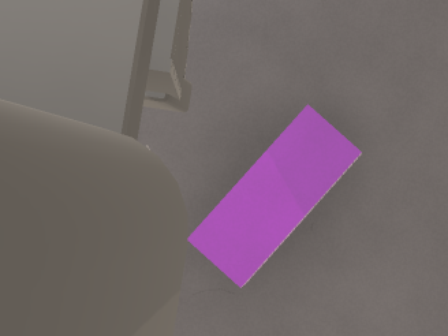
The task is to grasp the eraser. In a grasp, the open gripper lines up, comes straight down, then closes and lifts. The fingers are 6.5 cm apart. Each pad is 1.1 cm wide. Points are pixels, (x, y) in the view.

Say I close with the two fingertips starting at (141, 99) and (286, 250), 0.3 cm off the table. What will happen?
It's held firmly, and lifts cleanly.
